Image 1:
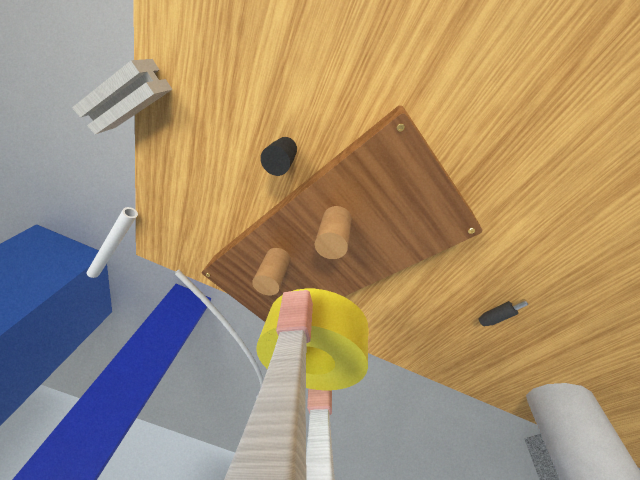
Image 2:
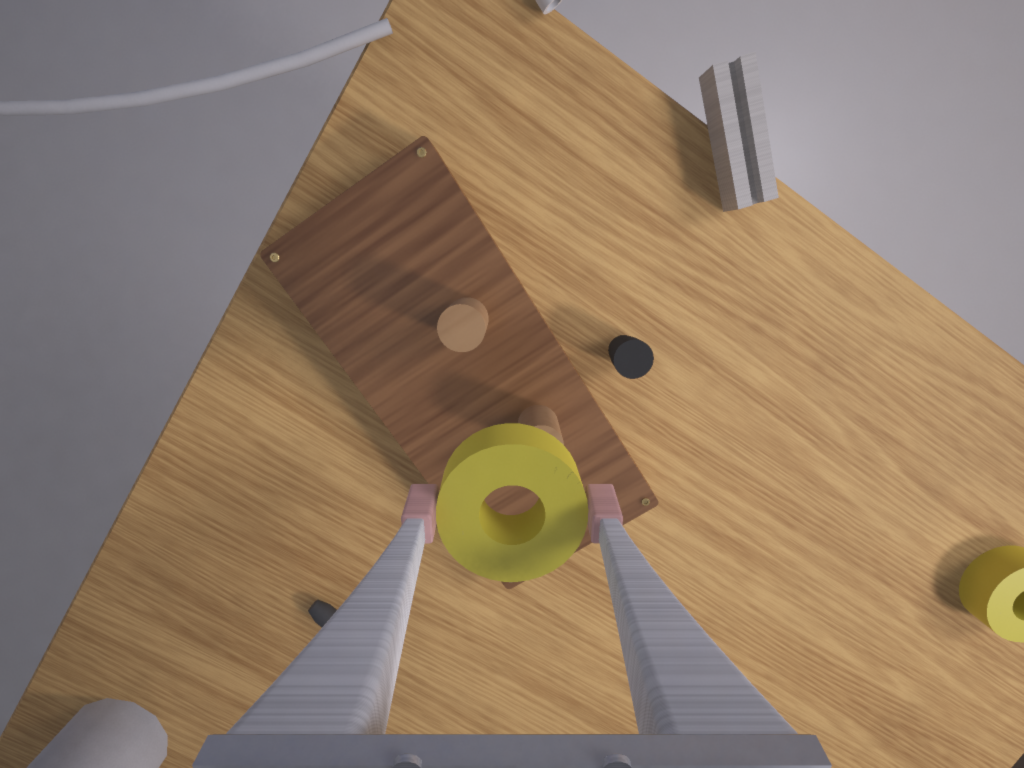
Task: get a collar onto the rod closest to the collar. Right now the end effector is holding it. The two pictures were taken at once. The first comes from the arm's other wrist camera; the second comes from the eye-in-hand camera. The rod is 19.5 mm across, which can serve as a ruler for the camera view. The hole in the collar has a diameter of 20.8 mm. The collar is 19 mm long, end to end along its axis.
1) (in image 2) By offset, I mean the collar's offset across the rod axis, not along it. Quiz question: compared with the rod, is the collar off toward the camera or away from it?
Toward it
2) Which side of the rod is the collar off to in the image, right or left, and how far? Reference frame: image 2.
Left, 13 mm
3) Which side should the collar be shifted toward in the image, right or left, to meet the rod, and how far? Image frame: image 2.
Right, 13 mm
